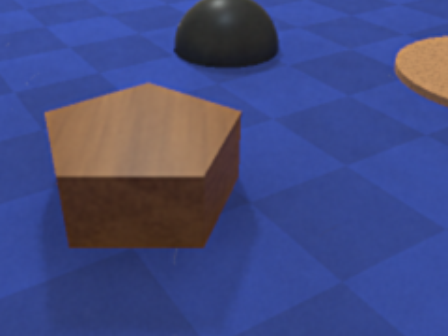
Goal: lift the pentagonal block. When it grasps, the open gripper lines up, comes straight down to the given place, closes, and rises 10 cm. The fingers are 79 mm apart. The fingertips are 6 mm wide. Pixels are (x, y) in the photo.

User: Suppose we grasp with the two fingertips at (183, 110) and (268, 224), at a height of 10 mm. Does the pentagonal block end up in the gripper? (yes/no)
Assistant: no
